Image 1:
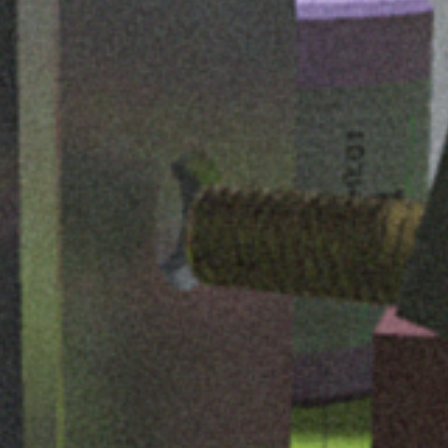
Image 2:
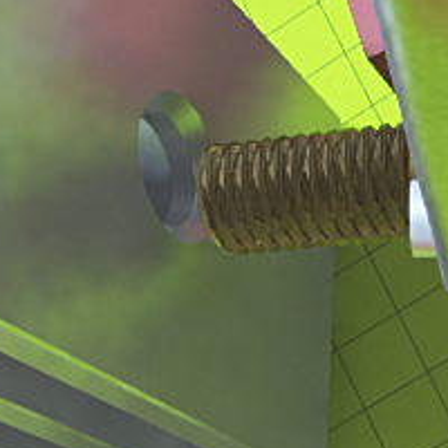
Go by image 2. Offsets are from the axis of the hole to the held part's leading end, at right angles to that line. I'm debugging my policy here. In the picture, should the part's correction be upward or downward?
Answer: Upward
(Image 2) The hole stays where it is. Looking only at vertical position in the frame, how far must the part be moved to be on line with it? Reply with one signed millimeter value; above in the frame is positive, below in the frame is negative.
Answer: +4.0 mm
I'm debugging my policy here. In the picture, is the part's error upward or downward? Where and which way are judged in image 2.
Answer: Downward
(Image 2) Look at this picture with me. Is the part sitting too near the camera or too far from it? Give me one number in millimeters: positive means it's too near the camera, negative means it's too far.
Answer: +1.5 mm
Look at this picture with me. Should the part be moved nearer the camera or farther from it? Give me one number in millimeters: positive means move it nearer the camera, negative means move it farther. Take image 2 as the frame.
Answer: -1.5 mm
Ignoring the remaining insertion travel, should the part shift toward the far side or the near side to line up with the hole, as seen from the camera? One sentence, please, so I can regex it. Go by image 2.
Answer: It should shift toward the far side.
